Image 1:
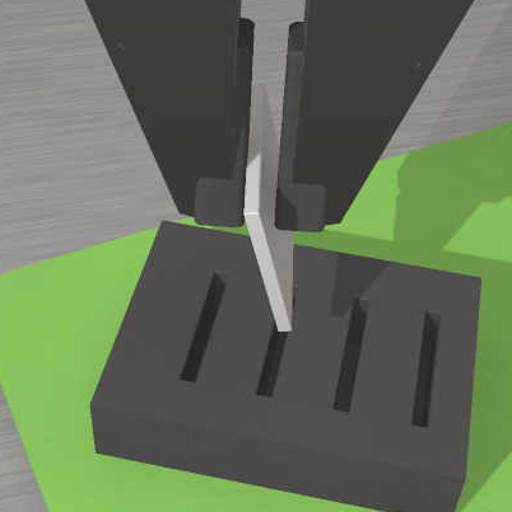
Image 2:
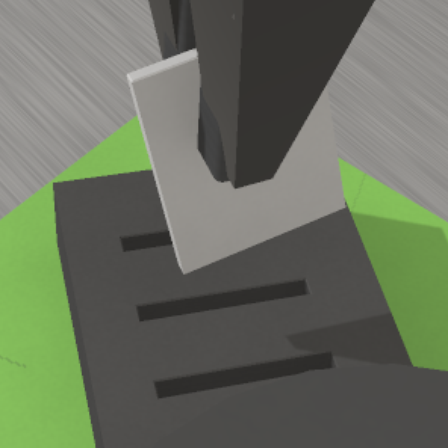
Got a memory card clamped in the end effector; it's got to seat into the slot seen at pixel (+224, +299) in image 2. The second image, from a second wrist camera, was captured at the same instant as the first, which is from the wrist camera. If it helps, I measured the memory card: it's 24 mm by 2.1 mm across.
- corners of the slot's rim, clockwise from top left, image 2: [137, 305], [305, 278], [310, 292], [140, 320]
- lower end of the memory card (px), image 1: [286, 269]
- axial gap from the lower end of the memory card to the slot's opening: 12.2 mm
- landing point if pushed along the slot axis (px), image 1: [282, 316]
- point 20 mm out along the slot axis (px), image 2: [232, 205]
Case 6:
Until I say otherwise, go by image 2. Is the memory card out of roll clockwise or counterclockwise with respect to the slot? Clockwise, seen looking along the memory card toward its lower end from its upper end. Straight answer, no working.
counterclockwise
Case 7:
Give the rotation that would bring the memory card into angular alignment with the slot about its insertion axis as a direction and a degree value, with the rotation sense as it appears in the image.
clockwise 9 deg
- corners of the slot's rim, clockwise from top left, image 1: [284, 284], [298, 286], [272, 396], [256, 393]
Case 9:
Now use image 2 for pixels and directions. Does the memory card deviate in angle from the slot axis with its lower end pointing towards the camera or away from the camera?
towards
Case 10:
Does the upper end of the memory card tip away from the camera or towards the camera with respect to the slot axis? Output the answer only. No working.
away
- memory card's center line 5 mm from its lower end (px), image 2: [257, 209]
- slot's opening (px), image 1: [278, 337]
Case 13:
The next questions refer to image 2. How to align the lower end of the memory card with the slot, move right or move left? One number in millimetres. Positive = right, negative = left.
-4.5
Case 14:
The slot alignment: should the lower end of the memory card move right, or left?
left
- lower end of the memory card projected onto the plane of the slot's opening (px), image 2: [257, 292]
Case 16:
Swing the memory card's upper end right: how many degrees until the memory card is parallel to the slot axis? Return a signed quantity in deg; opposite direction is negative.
13
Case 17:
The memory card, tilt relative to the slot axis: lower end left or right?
right
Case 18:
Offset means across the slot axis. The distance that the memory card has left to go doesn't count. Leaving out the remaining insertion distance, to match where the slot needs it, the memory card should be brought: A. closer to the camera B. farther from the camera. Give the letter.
A
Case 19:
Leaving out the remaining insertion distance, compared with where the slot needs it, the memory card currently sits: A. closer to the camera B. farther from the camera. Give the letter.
B
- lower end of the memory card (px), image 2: [263, 236]
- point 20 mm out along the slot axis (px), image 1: [285, 258]
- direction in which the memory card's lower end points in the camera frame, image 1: [0.15, 0.58, 0.80]
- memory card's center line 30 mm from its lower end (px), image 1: [256, 154]
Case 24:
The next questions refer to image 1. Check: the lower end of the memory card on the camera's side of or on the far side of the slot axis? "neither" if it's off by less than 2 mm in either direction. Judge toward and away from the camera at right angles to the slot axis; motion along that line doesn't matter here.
far side
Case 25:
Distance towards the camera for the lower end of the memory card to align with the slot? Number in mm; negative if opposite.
4.8
